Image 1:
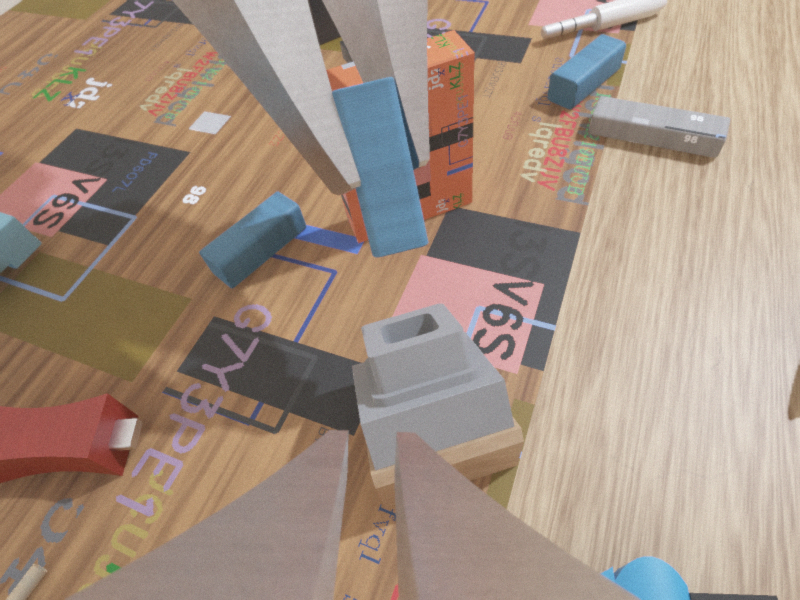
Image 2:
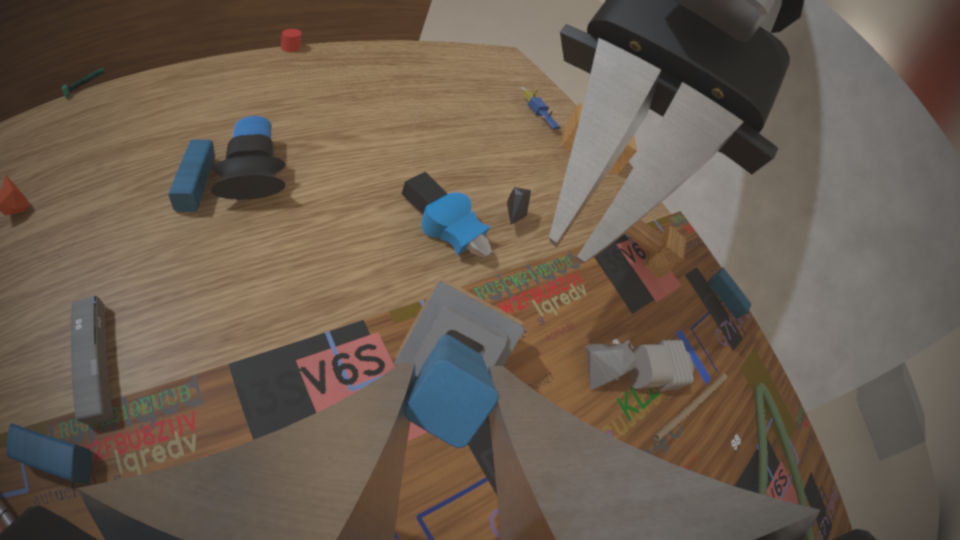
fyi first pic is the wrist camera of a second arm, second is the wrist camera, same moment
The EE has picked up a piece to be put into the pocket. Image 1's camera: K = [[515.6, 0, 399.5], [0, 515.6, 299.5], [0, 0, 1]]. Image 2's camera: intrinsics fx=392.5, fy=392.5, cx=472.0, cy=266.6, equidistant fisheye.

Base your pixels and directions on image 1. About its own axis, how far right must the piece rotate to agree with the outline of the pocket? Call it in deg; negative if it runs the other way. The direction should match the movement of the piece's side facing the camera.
3.9
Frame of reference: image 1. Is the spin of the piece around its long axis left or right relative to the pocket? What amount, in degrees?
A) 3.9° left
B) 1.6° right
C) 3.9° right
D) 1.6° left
A
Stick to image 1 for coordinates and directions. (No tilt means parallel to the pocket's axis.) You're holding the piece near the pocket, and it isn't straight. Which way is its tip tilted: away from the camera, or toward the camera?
away
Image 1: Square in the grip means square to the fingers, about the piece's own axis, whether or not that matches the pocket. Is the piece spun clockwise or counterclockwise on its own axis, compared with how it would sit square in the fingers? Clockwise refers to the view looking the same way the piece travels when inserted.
clockwise
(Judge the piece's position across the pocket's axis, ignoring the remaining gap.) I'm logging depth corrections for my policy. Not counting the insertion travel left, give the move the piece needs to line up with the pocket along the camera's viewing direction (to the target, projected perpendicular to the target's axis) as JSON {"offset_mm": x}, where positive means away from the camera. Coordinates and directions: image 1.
{"offset_mm": 1.1}
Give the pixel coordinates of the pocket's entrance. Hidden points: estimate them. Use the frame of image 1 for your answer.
(408, 327)
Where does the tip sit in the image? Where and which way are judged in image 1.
(398, 245)
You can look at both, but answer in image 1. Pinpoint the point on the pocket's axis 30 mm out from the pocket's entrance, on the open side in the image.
(380, 223)
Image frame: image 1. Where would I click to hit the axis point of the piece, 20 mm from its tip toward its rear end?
(381, 169)
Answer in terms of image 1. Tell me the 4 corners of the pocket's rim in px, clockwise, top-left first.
(379, 326), (429, 312), (441, 329), (385, 345)
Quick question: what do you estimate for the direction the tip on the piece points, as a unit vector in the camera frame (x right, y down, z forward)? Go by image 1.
[0.22, 0.91, 0.34]
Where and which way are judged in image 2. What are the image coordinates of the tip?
(451, 365)
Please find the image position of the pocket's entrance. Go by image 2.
(458, 356)
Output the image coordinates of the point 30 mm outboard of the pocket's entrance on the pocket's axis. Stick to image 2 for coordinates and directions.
(458, 380)
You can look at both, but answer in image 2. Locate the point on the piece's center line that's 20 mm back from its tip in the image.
(451, 381)
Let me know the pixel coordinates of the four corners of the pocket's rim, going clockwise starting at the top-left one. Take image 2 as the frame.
(449, 326), (487, 347), (466, 384), (428, 364)
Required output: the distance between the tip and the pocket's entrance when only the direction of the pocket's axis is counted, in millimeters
23.4
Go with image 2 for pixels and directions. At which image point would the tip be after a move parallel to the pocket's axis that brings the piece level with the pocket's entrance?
(452, 348)
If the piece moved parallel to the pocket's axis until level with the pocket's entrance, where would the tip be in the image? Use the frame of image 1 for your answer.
(420, 326)
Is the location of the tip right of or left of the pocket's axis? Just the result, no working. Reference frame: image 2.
left
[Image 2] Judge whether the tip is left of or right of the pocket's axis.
left
